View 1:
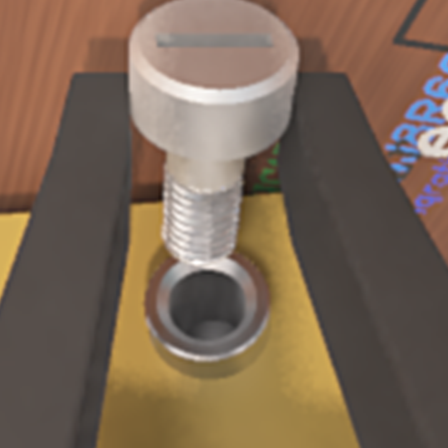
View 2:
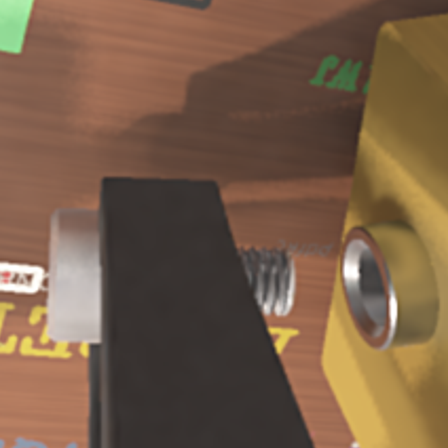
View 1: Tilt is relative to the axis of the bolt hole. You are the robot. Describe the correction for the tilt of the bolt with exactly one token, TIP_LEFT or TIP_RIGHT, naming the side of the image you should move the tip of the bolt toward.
TIP_RIGHT
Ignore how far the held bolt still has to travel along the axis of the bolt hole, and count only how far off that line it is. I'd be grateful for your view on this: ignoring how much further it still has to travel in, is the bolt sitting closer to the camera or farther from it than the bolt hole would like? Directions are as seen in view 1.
farther
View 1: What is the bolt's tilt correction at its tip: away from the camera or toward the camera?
The tip needs 7° away from the camera.
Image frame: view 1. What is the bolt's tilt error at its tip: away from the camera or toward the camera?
The tip is off by 7° toward the camera.
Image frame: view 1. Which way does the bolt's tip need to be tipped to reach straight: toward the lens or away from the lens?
Away from the lens, by 7°.
